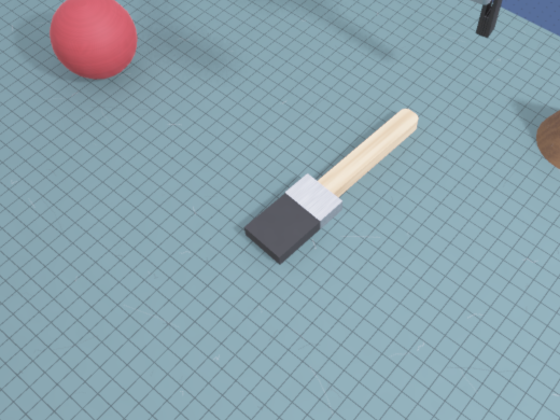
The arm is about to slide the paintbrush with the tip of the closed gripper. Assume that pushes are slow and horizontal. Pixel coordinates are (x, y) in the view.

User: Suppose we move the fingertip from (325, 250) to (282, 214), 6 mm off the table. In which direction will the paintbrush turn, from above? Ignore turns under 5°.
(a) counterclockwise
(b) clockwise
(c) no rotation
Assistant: b
